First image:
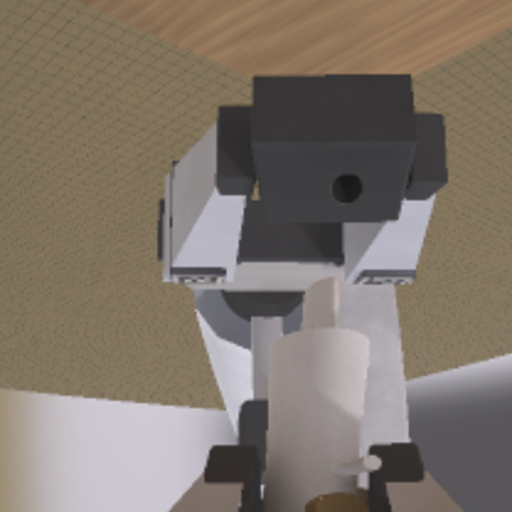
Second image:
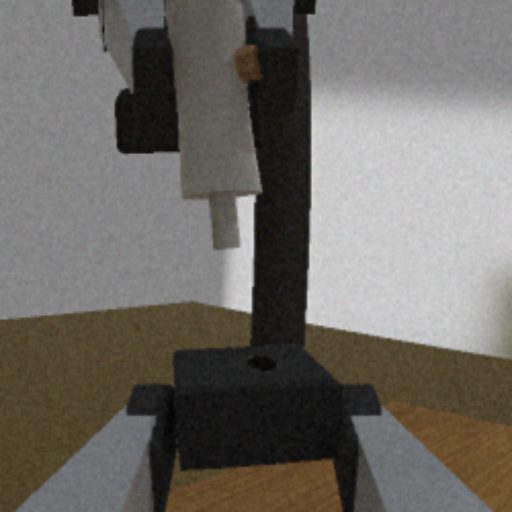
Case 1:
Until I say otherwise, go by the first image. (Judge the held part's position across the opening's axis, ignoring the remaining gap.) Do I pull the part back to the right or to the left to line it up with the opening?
right

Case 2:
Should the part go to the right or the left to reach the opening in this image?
The right

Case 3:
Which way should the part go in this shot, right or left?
It should go right.

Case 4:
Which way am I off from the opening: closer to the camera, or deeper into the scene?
Closer to the camera.

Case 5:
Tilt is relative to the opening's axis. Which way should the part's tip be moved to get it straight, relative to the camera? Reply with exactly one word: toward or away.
toward

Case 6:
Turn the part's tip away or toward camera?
toward

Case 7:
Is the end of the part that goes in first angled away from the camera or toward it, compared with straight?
away

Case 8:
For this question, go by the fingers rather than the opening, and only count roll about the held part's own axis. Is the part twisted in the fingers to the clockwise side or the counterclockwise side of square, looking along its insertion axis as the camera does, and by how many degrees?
the clockwise side, 26 degrees

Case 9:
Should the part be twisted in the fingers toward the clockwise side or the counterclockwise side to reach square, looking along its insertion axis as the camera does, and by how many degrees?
the counterclockwise side, 26 degrees

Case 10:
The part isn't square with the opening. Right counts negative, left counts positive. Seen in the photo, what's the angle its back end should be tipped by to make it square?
-4°

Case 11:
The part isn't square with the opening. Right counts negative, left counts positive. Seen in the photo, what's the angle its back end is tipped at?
4°

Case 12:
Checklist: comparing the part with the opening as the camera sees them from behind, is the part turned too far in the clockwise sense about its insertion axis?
Yes

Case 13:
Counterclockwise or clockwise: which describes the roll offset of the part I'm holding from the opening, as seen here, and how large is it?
Clockwise, 25°.
